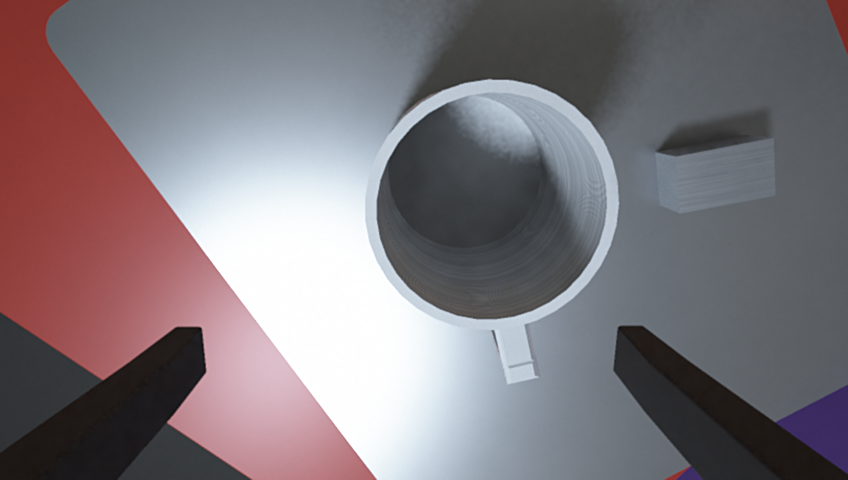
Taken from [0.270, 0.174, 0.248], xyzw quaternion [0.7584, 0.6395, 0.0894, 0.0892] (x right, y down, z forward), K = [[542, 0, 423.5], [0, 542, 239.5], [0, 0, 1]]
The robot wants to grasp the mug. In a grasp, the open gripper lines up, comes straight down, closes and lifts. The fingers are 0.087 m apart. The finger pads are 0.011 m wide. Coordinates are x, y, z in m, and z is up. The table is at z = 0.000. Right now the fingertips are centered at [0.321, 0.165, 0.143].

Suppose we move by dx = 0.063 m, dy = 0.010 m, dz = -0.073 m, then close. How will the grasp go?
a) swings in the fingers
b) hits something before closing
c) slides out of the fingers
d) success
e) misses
e

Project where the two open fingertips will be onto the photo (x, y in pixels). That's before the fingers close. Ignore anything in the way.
[349, 411] and [583, 409]
